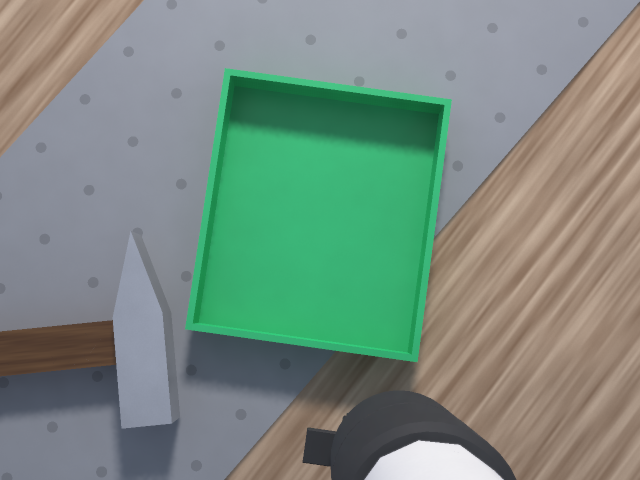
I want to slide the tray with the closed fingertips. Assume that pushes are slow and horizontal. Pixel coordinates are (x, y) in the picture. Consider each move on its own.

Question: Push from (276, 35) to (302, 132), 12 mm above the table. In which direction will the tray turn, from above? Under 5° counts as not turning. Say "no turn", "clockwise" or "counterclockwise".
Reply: no turn

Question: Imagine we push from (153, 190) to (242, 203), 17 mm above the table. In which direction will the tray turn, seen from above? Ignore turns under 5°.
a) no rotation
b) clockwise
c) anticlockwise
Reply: a

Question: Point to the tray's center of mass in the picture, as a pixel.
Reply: (319, 216)

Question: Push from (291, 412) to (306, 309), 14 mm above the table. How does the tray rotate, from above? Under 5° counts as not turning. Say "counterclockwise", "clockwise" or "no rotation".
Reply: no rotation

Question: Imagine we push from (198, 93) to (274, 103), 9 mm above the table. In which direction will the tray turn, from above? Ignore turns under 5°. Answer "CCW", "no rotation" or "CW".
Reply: CW

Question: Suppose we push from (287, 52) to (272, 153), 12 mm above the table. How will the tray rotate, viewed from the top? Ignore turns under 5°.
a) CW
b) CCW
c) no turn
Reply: b
